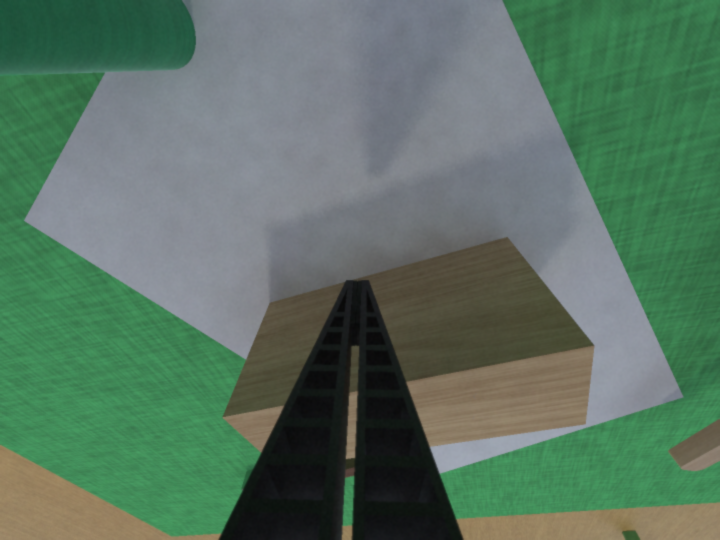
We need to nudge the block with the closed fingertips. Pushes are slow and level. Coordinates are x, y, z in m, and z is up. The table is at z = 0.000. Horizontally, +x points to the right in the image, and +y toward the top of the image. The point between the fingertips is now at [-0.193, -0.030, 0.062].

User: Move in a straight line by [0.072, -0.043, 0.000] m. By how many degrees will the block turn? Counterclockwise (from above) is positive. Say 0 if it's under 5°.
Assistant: -24
